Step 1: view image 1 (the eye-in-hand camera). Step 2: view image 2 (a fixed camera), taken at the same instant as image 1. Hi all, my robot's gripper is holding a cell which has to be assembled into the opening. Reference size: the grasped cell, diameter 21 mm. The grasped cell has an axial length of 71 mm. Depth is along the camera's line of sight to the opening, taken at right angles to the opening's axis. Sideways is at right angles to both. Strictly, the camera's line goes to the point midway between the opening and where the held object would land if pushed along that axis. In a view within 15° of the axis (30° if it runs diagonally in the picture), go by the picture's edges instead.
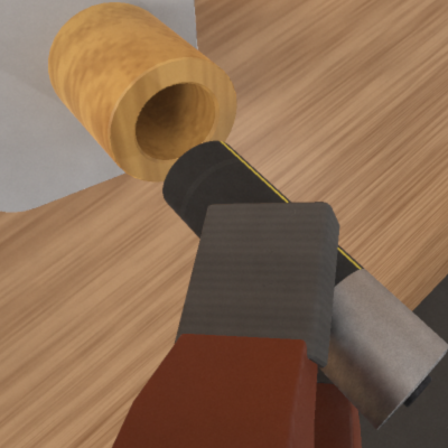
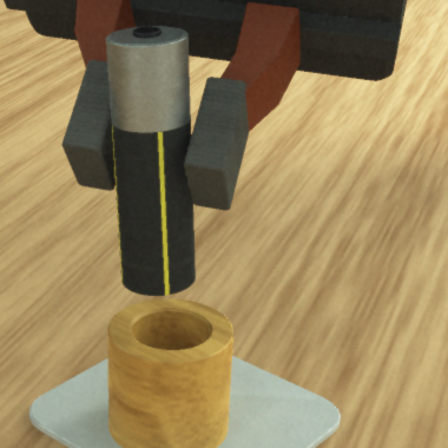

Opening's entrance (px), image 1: (179, 124)
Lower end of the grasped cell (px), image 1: (200, 175)
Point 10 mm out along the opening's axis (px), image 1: (201, 145)
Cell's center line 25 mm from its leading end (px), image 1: (264, 238)
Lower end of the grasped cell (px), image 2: (158, 279)
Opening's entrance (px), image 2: (170, 328)
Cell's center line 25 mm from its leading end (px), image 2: (154, 198)
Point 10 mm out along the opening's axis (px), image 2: (171, 297)
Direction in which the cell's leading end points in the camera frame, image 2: [0.05, 0.90, 0.43]
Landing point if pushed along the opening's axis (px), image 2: (157, 316)
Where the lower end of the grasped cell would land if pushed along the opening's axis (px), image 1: (174, 149)
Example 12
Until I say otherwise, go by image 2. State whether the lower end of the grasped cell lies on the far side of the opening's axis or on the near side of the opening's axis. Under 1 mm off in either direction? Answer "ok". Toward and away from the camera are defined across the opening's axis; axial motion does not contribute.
Far side
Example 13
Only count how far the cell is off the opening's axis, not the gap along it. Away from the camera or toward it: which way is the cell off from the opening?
away
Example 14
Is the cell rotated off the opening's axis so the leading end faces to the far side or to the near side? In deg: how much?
1° to the near side
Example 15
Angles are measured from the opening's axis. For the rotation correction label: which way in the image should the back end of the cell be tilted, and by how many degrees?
Right, 4°
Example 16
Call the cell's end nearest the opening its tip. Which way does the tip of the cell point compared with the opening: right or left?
Right
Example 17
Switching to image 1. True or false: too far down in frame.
True
